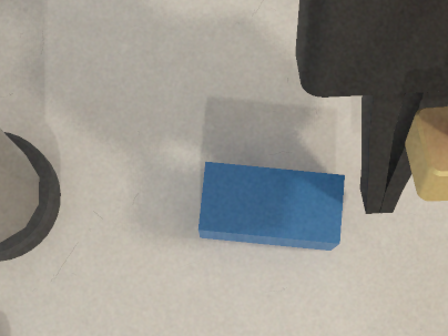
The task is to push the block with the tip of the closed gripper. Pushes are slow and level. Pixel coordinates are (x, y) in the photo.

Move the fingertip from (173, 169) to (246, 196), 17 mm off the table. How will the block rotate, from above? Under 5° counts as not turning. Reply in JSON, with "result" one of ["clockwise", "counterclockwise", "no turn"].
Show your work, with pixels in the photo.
In the photo, it goes mostly right.
The center of mass is at (270, 207).
The push's line passes through the center of mass.
Pushing right, through the center of mass, slides it with almost no turn.
Answer: {"result": "no turn"}
